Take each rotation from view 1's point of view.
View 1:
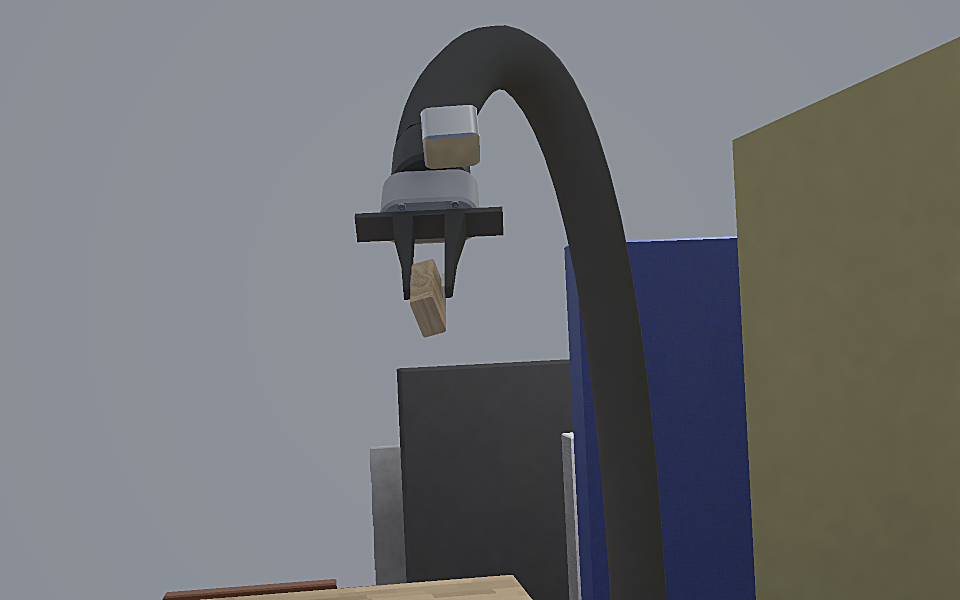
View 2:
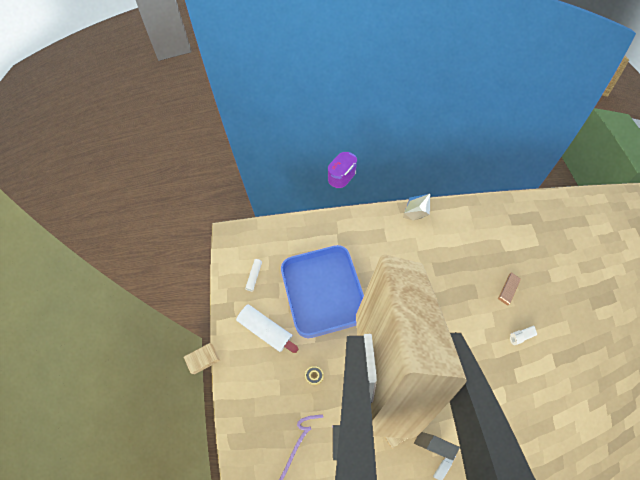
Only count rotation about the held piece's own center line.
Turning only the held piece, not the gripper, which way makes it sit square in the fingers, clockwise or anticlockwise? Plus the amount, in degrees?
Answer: Clockwise, 15°
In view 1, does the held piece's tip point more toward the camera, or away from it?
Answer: Toward
